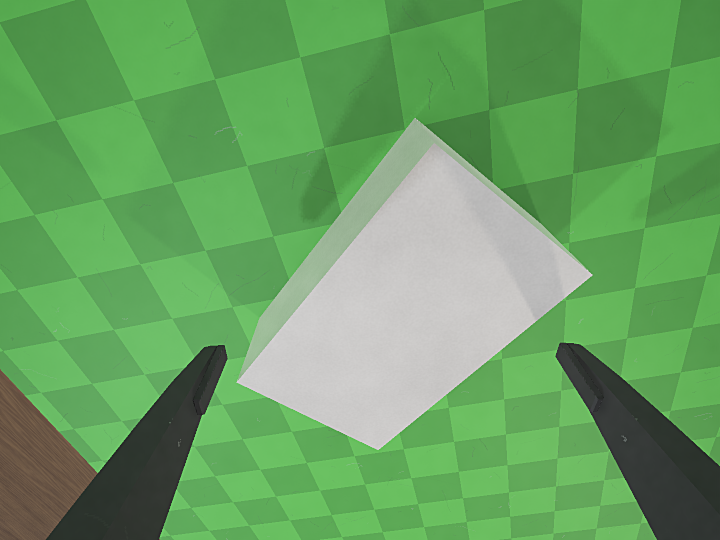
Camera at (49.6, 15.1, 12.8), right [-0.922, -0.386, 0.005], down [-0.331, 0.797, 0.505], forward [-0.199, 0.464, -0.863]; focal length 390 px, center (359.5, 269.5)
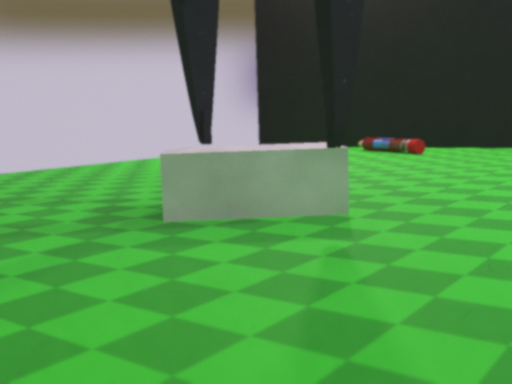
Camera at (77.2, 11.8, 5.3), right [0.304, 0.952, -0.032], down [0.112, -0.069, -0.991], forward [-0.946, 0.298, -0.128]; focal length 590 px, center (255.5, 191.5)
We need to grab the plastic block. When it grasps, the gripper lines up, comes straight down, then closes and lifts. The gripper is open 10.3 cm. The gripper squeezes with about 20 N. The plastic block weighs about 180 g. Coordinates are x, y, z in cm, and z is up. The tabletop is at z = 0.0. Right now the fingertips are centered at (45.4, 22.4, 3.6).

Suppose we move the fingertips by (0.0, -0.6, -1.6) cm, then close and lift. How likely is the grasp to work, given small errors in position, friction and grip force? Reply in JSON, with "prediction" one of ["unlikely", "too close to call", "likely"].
{"prediction": "likely"}

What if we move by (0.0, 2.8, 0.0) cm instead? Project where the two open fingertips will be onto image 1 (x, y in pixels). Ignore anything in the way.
(208, 407) and (506, 405)

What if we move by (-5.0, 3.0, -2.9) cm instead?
(343, 387) and (579, 385)
